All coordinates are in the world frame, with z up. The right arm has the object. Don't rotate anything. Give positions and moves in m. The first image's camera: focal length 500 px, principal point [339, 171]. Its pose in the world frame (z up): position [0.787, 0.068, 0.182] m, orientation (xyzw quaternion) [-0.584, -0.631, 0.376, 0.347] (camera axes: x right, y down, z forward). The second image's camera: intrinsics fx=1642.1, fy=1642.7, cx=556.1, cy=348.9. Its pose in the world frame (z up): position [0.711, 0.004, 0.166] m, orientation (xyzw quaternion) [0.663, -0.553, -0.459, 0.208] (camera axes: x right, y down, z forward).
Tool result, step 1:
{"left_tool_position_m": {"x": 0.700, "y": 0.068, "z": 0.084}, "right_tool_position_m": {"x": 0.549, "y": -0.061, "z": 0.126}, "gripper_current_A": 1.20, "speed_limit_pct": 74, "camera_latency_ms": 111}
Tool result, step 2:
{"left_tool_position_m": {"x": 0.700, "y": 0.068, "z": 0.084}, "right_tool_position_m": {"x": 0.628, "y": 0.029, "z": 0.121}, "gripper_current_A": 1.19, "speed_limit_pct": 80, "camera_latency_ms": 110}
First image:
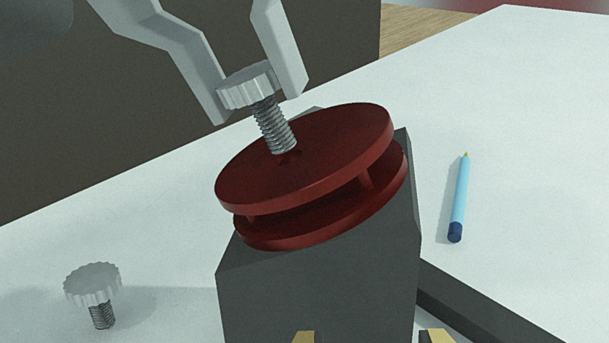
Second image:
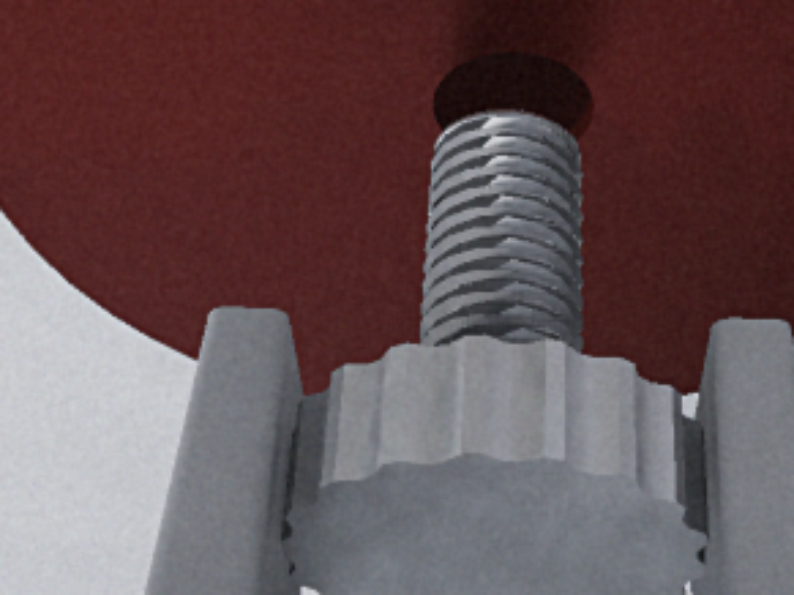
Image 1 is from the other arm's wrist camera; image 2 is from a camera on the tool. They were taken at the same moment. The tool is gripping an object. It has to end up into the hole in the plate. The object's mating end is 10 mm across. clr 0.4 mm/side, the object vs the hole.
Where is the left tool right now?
{"x": 0.700, "y": 0.068, "z": 0.084}

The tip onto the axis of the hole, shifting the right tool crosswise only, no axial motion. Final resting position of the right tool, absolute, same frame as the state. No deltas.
{"x": 0.628, "y": 0.029, "z": 0.121}

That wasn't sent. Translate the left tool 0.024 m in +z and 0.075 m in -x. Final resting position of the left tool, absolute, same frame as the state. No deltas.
{"x": 0.625, "y": 0.068, "z": 0.108}
